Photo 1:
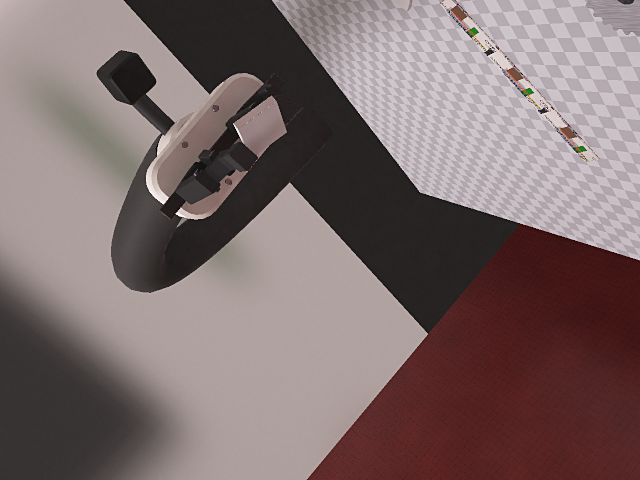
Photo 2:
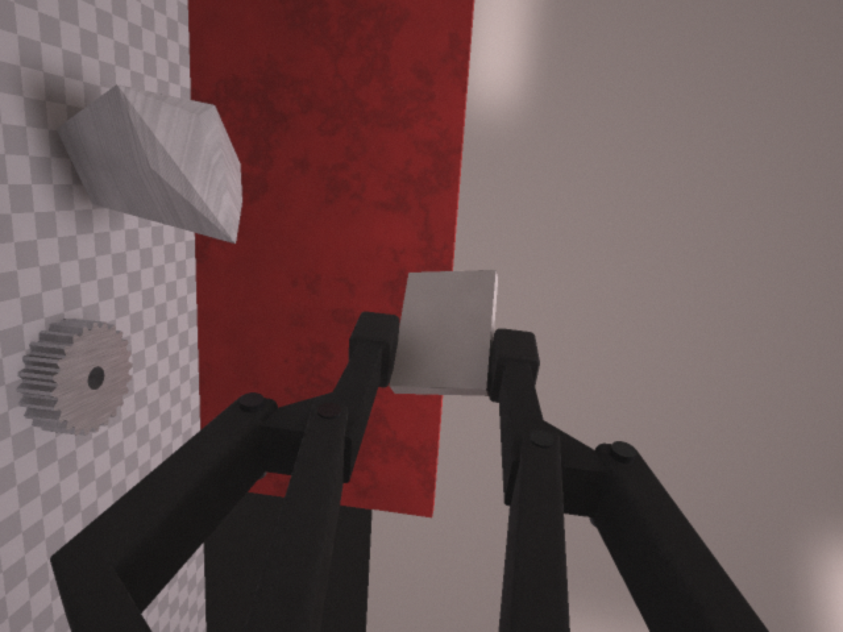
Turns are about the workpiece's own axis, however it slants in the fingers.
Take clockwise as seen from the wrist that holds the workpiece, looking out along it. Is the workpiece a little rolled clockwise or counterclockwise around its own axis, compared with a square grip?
counterclockwise

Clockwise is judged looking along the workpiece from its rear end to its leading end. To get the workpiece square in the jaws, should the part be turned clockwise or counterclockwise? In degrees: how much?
15.4° clockwise

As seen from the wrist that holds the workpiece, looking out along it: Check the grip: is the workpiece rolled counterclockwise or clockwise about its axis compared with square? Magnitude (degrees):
15.4° counterclockwise
